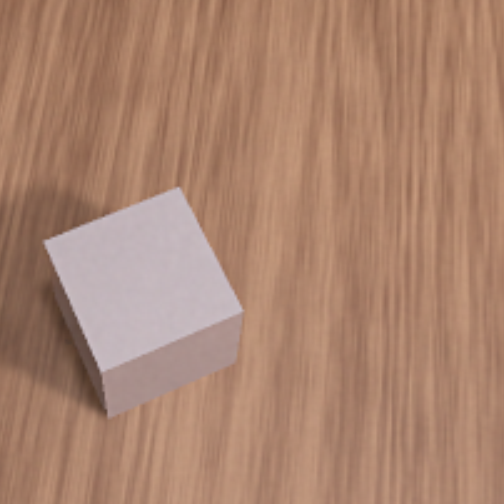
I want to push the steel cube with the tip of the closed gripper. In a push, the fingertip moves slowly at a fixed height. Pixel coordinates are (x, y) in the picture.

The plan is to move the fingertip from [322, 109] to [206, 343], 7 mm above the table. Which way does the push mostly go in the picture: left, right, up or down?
down

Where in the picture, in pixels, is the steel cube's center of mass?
[143, 304]

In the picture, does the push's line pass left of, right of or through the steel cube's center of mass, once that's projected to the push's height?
Right of it

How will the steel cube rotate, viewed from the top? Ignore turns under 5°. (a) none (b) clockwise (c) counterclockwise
b
